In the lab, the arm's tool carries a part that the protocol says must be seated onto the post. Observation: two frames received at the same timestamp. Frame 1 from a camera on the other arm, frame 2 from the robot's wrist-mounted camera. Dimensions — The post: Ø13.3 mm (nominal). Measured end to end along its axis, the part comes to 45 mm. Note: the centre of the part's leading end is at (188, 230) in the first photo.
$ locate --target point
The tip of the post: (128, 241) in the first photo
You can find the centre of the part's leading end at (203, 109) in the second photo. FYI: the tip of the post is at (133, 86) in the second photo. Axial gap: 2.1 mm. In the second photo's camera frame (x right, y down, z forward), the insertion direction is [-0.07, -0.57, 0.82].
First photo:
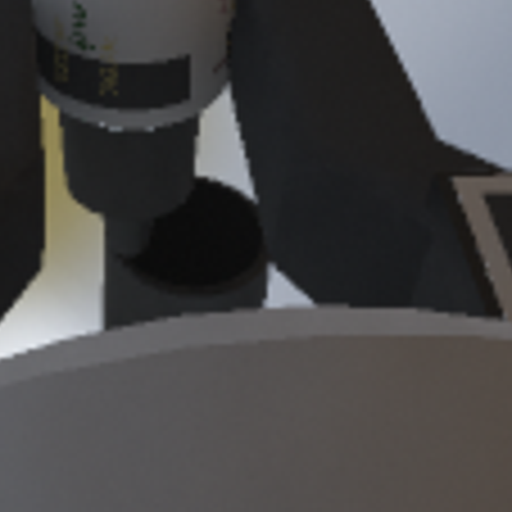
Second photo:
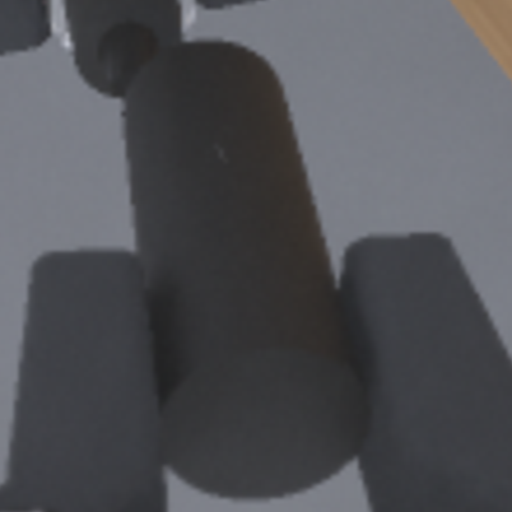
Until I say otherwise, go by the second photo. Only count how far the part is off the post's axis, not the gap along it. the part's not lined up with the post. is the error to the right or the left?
to the right

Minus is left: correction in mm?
-7 mm

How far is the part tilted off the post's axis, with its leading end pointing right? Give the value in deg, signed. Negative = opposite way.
1

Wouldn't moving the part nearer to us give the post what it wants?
Yes

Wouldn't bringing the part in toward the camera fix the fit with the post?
Yes

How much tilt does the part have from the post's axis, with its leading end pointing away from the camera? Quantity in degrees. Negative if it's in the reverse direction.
-3
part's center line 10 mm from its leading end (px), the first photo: (183, 299)
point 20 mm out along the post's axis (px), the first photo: (126, 384)
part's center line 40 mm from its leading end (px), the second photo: (255, 384)
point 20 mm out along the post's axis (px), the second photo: (148, 192)
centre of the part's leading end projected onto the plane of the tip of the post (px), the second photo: (201, 99)
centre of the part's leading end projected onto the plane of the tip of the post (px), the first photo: (189, 214)
